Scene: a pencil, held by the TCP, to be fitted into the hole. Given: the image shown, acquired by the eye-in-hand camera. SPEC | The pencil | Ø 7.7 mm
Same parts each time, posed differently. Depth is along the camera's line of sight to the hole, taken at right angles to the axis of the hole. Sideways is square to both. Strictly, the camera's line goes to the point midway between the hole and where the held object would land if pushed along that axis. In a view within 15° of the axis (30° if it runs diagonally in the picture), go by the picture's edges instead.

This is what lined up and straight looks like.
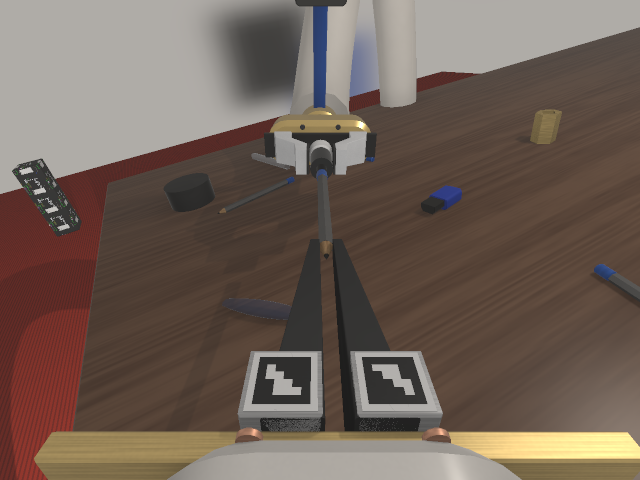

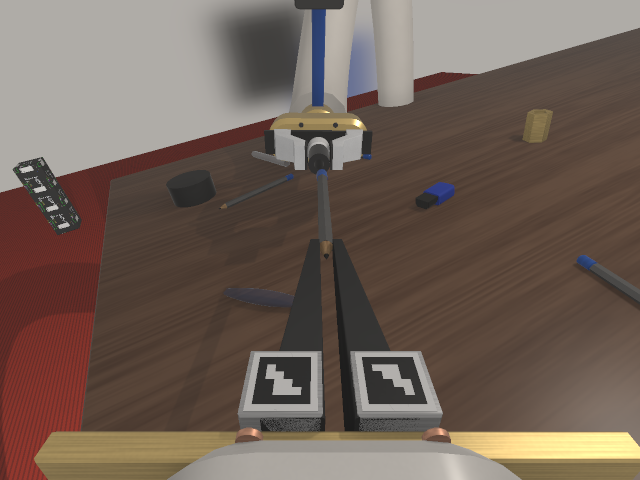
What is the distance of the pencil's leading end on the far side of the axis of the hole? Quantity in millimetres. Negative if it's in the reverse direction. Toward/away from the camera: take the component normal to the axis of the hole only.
-0.6

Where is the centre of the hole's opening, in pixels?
(319,164)

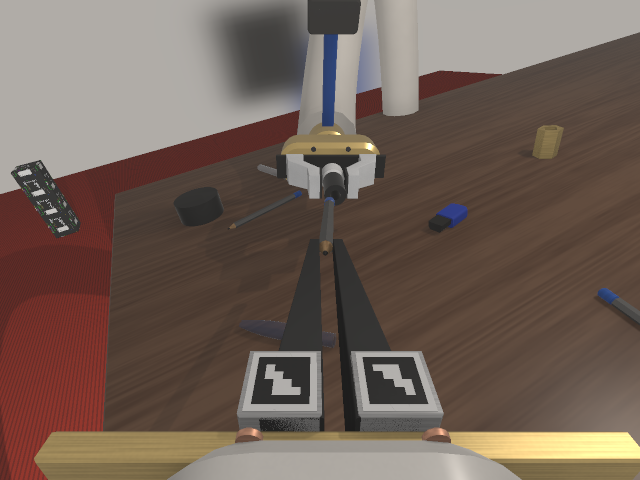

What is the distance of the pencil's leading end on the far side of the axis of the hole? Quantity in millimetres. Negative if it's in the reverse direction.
-0.8

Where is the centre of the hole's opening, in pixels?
(335,195)

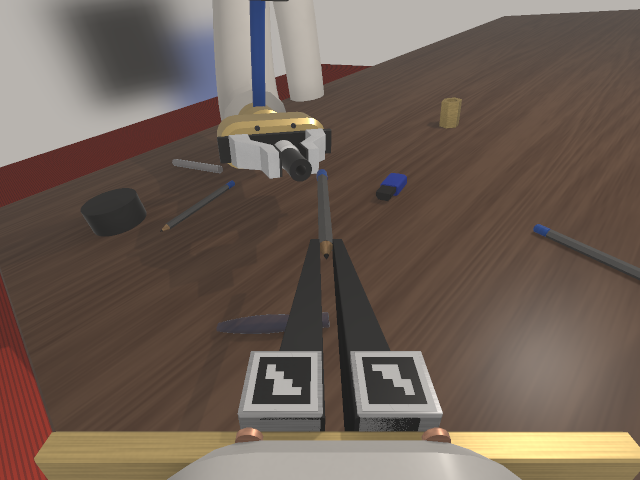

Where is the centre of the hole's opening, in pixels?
(300,170)

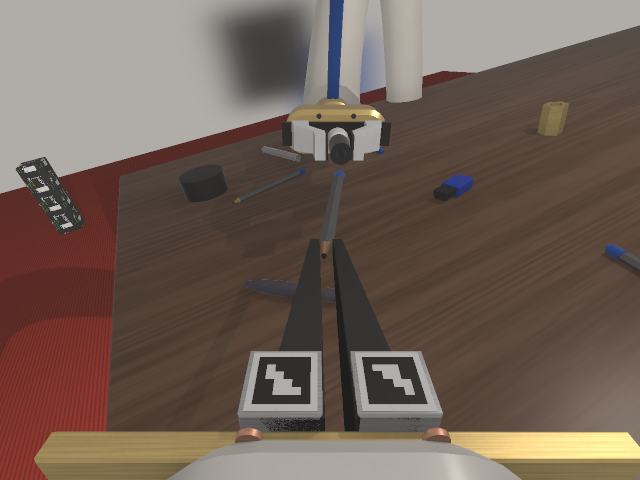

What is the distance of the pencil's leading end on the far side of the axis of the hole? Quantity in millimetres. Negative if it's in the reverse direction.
7.0

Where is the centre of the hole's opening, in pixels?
(341,154)

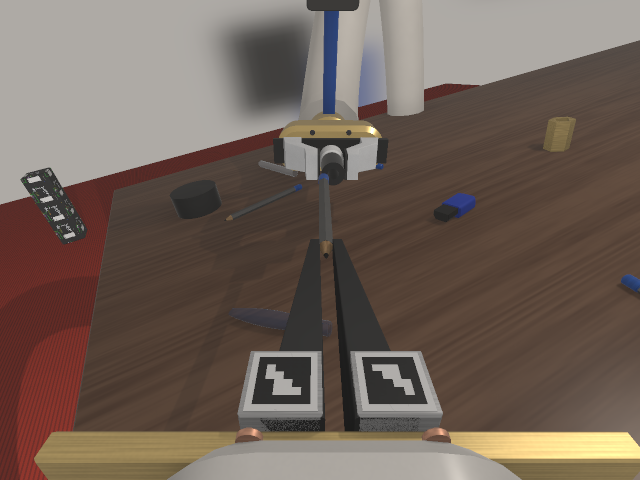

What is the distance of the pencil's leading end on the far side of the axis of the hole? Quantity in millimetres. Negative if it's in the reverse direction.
1.8

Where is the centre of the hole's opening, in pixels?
(333,174)

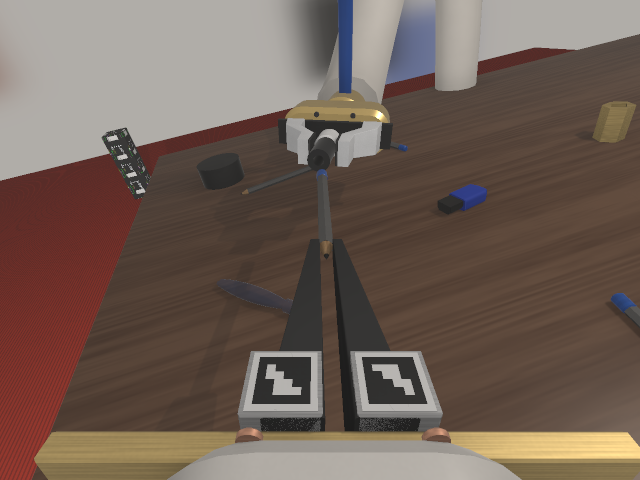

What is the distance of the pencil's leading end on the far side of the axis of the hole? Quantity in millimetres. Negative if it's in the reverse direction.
3.9

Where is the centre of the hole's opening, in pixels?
(318,160)

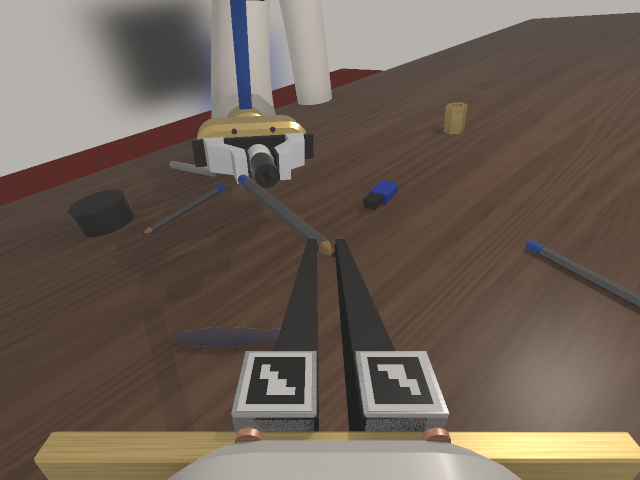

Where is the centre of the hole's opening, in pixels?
(267,176)
